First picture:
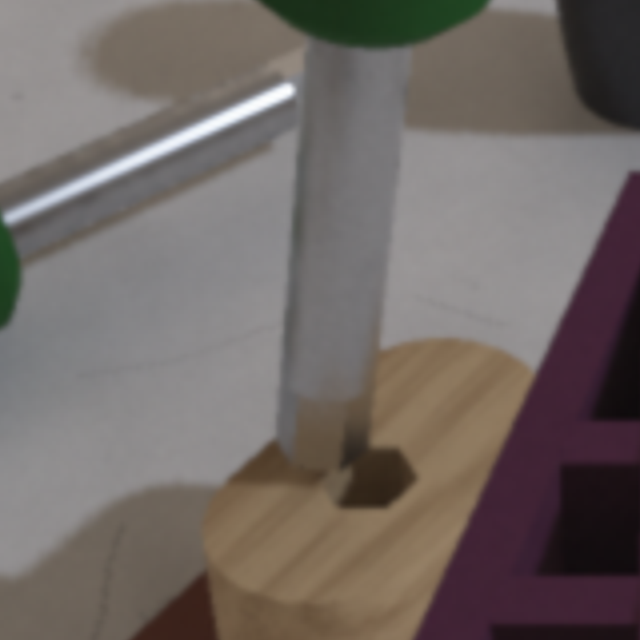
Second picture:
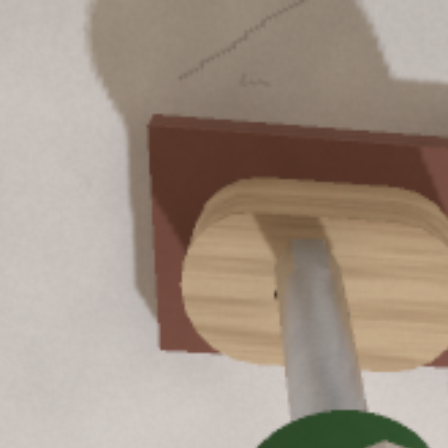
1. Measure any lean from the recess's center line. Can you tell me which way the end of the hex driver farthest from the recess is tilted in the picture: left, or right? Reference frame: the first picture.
Right
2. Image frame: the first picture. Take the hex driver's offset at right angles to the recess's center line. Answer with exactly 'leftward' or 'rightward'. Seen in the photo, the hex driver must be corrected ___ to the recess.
rightward
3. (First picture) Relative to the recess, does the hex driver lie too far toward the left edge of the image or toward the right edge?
It lies too far toward the left edge.
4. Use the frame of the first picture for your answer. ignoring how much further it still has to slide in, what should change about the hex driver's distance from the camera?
make it closer
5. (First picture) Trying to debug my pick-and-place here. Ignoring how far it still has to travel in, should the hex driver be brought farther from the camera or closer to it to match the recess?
Closer
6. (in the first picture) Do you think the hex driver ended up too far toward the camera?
No
